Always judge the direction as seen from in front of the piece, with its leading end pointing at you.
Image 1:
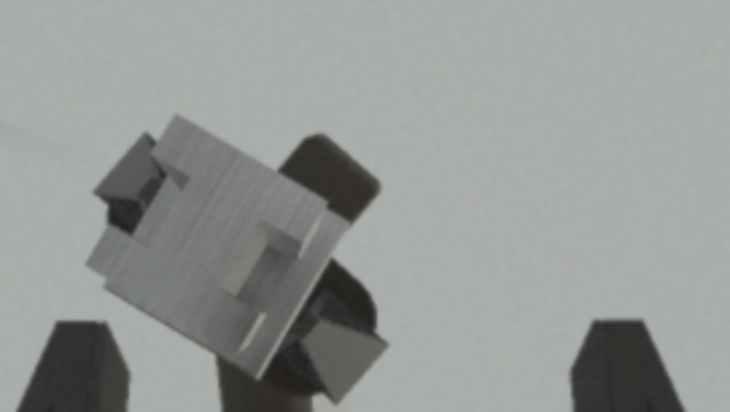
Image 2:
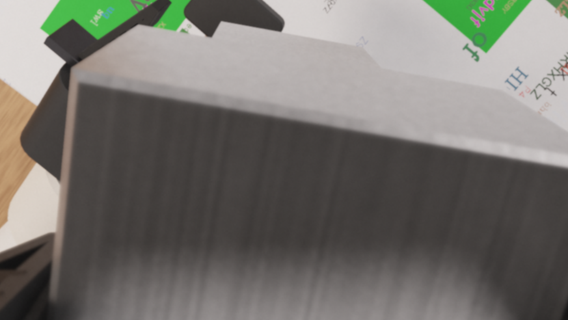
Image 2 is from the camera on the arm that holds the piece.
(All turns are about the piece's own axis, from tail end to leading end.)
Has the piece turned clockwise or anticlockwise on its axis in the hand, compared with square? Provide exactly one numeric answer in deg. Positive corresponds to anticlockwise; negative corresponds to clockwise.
11

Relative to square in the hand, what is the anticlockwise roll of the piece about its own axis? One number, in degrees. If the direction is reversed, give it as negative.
11
